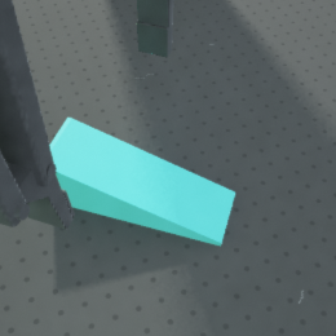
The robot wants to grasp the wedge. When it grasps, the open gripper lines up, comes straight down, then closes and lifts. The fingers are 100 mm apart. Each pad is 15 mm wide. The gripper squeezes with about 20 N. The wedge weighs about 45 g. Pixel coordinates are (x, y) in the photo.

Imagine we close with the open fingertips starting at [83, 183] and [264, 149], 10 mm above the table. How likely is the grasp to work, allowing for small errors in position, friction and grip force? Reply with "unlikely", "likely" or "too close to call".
unlikely
